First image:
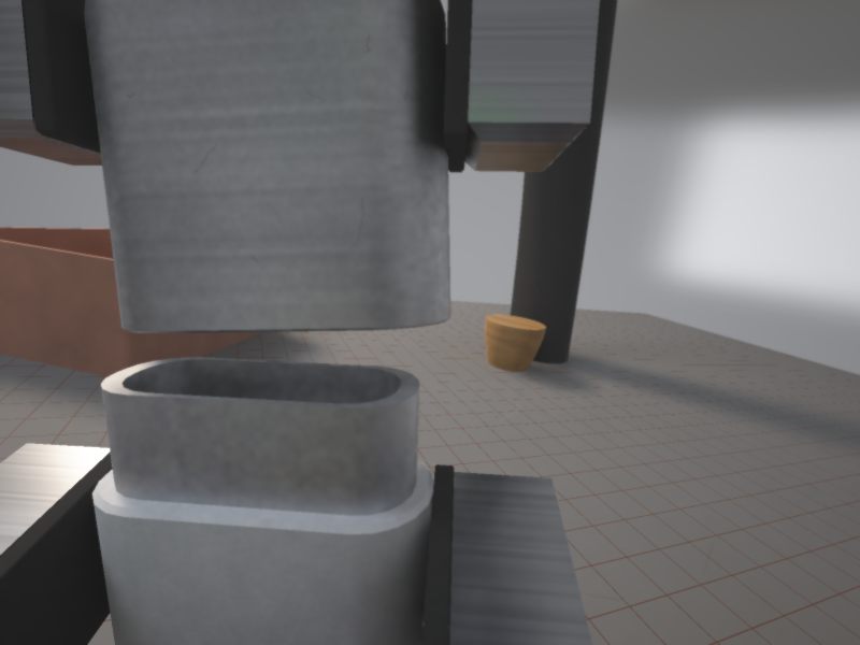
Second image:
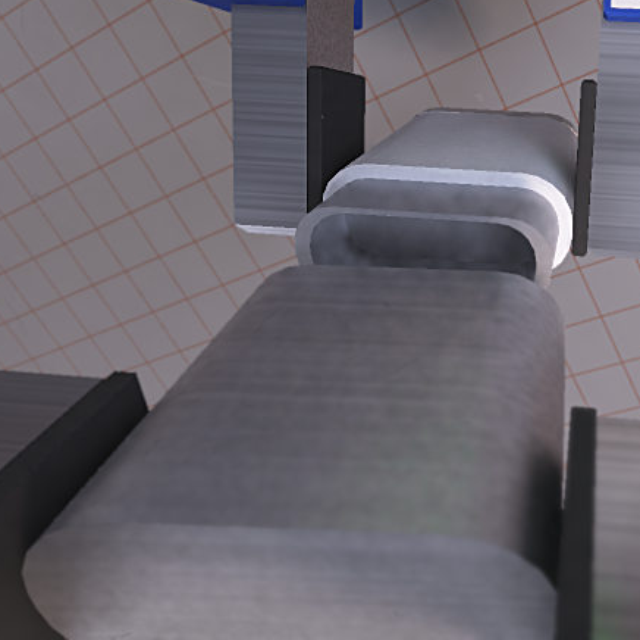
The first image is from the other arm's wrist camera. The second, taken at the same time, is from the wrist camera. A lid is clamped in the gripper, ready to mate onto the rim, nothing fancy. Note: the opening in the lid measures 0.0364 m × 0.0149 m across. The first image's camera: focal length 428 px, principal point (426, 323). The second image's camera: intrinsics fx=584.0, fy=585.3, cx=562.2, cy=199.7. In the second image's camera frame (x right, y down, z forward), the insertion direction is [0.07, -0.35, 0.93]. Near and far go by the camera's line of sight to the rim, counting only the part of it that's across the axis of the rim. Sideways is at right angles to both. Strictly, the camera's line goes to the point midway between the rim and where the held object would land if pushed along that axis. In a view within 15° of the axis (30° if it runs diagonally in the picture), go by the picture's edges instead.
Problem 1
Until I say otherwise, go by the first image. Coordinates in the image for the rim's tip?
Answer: (266, 378)

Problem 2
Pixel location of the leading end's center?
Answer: (293, 321)

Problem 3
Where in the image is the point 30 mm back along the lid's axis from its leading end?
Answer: (276, 71)

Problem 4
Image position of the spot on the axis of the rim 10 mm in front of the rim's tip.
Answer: (262, 291)

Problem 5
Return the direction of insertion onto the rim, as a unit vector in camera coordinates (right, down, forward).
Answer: [-0.03, 0.98, 0.21]

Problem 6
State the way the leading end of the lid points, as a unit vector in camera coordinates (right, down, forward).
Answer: [0.02, 0.99, 0.13]

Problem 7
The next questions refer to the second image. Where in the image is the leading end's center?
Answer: (410, 329)

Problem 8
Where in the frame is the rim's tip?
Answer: (422, 258)

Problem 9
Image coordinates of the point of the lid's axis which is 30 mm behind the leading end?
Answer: (319, 553)

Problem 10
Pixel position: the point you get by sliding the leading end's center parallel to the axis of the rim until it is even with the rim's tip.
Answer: (421, 308)

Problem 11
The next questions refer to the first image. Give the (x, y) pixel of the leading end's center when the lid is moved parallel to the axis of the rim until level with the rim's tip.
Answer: (294, 359)

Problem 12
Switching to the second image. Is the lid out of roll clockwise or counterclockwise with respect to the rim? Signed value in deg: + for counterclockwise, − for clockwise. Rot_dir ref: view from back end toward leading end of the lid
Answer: +0.1

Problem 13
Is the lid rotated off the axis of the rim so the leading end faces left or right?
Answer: Left

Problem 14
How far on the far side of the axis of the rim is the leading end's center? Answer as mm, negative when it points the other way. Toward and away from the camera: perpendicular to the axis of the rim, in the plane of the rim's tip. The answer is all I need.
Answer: +6.8

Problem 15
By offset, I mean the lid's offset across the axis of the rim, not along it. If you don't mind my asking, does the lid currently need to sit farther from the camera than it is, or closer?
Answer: closer

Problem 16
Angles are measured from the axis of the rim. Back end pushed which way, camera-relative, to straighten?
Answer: Toward the camera.

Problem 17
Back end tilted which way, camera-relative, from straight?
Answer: Away from the camera.

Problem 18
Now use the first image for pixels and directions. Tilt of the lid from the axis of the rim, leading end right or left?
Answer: Right

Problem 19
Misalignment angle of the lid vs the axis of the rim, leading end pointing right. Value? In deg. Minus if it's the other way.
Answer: +1.5

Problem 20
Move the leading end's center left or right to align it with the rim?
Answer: Left

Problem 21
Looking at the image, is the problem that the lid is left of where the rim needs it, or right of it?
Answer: It's right of it.
